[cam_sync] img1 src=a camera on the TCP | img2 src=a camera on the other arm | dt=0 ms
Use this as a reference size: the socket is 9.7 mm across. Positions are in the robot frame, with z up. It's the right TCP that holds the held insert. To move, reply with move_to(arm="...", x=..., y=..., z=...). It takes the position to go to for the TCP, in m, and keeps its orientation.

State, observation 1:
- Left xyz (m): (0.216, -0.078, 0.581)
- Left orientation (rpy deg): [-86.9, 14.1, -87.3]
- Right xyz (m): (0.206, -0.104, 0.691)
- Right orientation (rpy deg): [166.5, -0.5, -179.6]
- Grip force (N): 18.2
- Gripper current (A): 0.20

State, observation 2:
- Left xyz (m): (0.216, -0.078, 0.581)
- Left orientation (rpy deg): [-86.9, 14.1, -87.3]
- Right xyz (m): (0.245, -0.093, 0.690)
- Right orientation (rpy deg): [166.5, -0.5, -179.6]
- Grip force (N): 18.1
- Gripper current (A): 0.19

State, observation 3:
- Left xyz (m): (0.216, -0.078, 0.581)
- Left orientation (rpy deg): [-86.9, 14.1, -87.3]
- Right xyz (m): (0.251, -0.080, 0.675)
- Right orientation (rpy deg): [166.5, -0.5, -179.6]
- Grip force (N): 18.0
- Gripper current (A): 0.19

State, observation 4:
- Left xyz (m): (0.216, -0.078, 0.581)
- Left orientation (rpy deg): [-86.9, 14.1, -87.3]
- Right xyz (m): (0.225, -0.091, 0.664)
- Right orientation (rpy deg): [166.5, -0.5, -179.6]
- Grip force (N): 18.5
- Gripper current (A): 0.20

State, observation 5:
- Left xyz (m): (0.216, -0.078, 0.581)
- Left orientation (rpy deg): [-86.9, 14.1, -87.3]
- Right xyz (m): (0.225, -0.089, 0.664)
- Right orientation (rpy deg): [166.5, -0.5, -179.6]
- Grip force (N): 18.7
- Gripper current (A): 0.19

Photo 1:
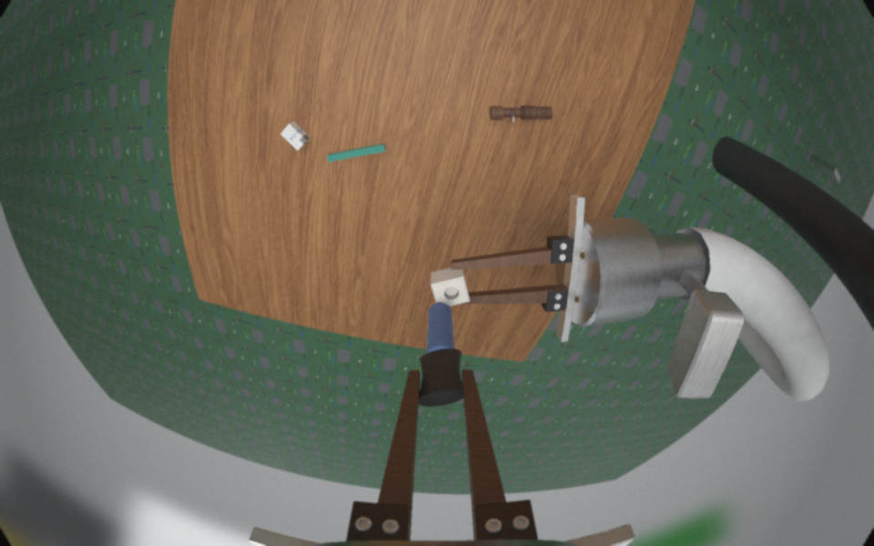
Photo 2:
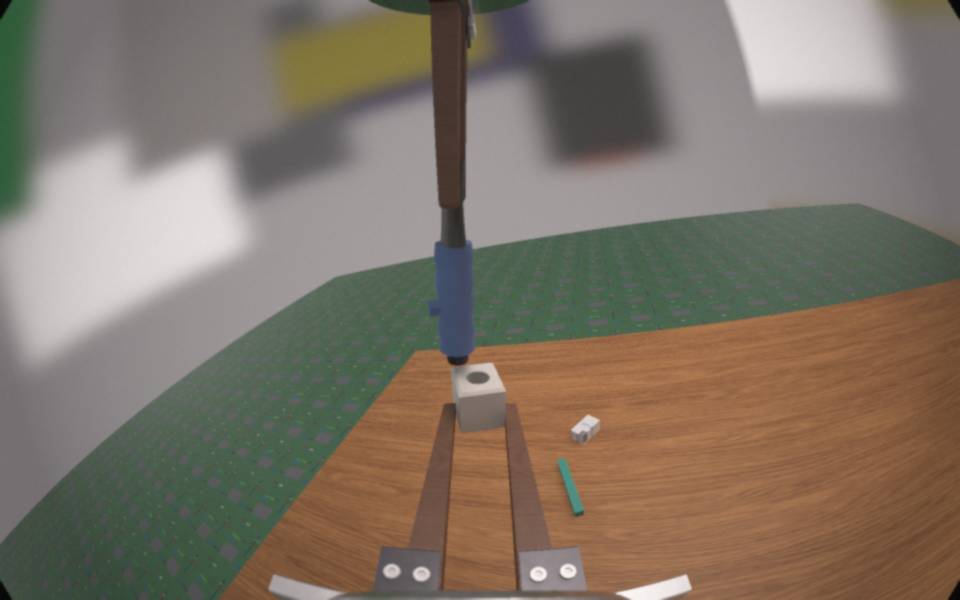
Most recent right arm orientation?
[166.5, -0.5, -179.6]
